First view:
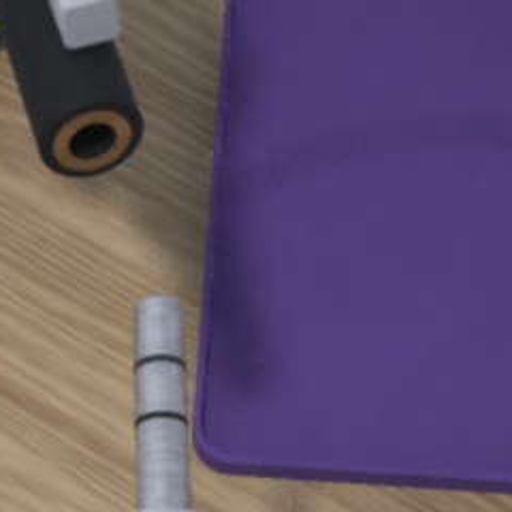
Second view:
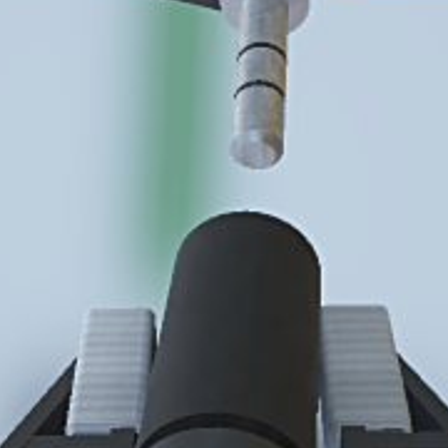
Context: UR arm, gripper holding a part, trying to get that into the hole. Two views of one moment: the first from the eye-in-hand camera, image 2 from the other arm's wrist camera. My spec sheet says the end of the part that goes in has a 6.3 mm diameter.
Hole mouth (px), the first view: x=92, y=141
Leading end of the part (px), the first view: x=158, y=304
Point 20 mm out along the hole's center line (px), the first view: x=134, y=262
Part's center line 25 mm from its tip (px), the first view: x=163, y=488
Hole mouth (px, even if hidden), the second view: x=247, y=272
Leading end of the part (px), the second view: x=256, y=155
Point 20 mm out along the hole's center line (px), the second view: x=258, y=176
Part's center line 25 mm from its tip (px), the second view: x=263, y=26
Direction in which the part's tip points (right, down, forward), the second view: [-0.09, 0.71, -0.70]
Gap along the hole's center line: 27 mm
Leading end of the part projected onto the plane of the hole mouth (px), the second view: x=240, y=281
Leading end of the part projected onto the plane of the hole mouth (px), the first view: x=99, y=135
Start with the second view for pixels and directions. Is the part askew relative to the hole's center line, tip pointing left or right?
Right
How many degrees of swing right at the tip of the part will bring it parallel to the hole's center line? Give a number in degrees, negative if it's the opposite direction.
-3
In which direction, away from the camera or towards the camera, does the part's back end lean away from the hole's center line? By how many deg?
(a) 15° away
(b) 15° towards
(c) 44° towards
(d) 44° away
b
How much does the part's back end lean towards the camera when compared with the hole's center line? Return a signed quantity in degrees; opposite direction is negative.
15
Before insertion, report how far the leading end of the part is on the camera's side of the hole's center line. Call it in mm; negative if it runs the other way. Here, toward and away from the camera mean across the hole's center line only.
-1
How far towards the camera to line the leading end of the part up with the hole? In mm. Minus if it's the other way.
1
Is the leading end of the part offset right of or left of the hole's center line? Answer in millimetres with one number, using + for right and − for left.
-1
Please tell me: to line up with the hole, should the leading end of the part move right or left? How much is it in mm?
Right, 1 mm
